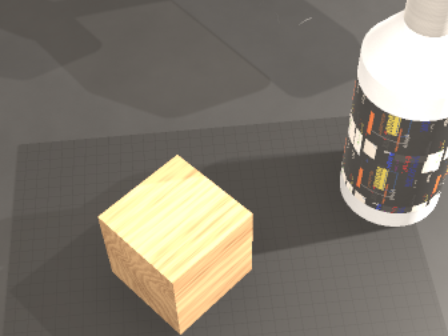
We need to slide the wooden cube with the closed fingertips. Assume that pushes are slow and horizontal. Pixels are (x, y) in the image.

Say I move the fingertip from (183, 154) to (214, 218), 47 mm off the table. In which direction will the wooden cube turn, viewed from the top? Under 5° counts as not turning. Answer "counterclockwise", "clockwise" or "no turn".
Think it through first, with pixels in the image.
In the image, it goes mostly down.
The center of mass is at (178, 244). Projected to the push's height, it's at (177, 229).
The push's line passes right of the center of mass.
Pushing down, right of the center of mass, turns it clockwise.
Answer: clockwise
